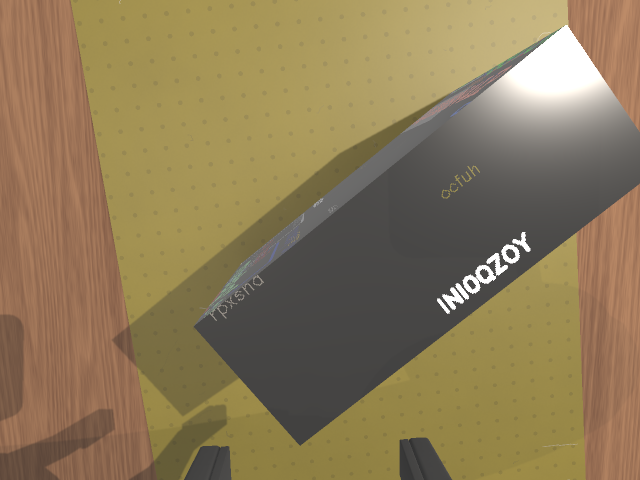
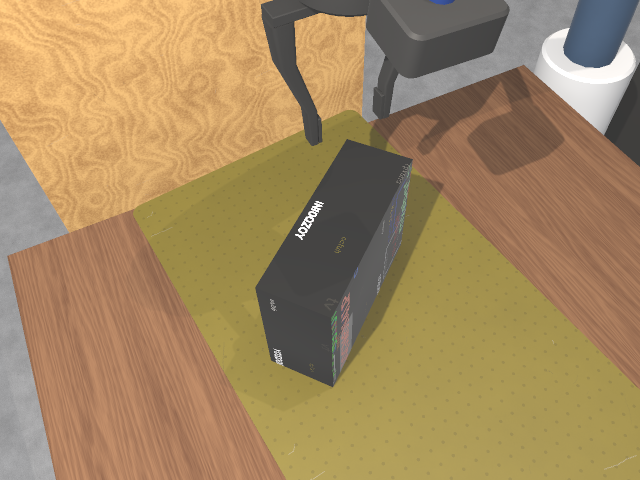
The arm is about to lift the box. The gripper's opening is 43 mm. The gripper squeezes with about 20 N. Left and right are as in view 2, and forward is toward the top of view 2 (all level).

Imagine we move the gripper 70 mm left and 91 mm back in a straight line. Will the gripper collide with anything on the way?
No
